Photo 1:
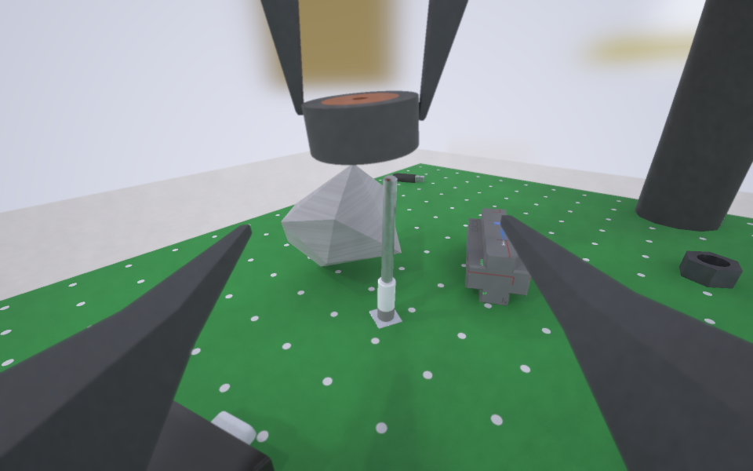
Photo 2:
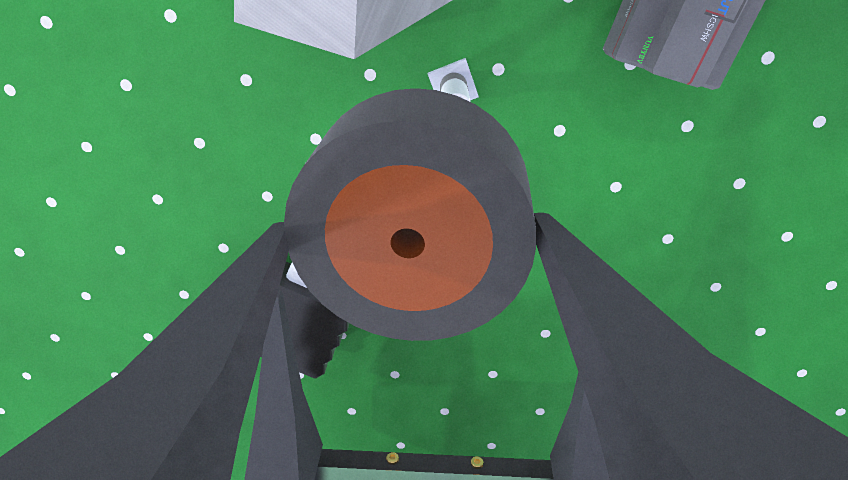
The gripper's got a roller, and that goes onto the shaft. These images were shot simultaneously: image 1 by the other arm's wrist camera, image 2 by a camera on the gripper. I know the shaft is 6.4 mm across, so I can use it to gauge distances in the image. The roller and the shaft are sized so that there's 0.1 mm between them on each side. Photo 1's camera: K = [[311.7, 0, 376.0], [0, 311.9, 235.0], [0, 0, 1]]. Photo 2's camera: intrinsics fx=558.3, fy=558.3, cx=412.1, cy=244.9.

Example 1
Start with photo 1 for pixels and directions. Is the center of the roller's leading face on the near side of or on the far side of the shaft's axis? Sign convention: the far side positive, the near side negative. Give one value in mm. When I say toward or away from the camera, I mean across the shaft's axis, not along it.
3.0
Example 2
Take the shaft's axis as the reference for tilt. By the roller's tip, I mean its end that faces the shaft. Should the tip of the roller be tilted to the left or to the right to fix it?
The tip should be tilted to the left.
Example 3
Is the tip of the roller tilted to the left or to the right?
The tip is tilted to the right.
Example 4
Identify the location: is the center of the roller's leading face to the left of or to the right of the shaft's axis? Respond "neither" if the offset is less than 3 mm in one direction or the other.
left
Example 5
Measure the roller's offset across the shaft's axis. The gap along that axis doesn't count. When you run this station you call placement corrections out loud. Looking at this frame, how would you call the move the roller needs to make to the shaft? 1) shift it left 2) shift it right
2
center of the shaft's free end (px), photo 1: [390, 176]
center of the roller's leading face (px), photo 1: [364, 148]
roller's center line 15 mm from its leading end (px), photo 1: [361, 113]
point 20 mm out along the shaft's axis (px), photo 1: [391, 132]
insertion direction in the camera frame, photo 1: [-0.01, 0.86, 0.51]
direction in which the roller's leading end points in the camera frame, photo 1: [0.08, 0.86, 0.50]
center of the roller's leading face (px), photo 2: [418, 195]
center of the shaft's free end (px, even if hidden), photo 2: [467, 186]
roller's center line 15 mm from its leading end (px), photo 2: [411, 228]
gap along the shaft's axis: 12.0 mm
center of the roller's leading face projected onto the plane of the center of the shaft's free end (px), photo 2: [419, 173]
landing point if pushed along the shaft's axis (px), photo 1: [365, 174]
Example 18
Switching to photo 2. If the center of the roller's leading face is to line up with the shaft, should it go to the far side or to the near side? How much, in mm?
4.1 mm to the far side
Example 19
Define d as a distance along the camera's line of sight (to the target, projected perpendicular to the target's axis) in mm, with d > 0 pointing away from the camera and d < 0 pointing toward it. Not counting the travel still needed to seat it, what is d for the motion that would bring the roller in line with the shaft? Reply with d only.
4.1
